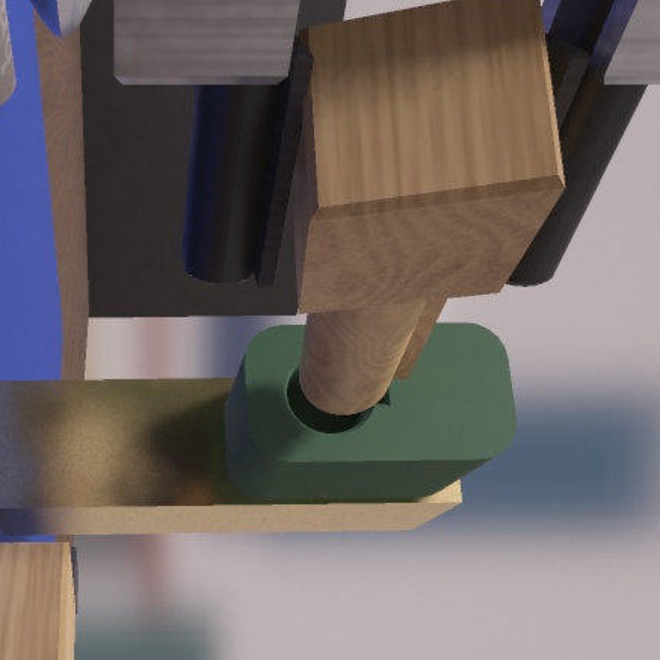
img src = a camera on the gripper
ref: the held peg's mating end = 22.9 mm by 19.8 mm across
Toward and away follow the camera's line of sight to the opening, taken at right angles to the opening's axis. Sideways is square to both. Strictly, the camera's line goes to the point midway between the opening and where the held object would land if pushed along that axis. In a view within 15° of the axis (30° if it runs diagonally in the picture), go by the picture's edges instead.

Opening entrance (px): (330, 392)
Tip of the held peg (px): (343, 375)
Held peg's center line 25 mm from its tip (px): (361, 314)
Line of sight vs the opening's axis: 31 deg
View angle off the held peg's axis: 26 deg
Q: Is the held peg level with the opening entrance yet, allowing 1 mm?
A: No
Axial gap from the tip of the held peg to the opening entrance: 10.7 mm
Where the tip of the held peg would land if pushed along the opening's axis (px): (328, 396)
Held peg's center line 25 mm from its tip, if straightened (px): (389, 312)
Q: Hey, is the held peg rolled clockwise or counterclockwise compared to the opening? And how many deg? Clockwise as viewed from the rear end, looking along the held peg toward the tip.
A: 1 deg clockwise
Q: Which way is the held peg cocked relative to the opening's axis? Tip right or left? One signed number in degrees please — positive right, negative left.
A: 9
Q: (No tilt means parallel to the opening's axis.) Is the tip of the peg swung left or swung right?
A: It's swung right.
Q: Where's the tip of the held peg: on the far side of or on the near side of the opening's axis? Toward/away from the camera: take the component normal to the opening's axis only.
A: Near side
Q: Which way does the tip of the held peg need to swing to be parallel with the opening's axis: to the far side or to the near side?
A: Near side
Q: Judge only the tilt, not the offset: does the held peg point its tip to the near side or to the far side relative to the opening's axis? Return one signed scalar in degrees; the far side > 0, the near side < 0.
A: 7
